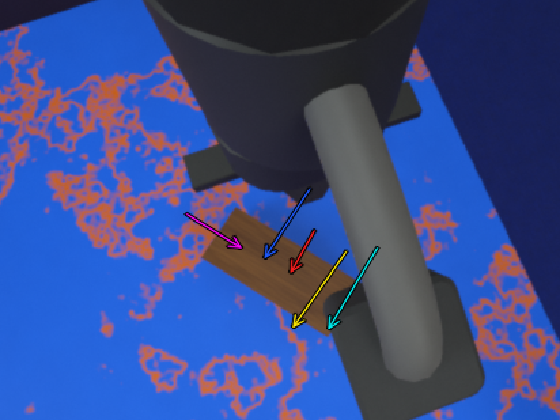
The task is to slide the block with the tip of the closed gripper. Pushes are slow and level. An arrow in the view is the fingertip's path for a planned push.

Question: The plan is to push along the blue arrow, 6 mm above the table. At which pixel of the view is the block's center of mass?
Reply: (282, 272)

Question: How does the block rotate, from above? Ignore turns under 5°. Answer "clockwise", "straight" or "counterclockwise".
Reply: counterclockwise
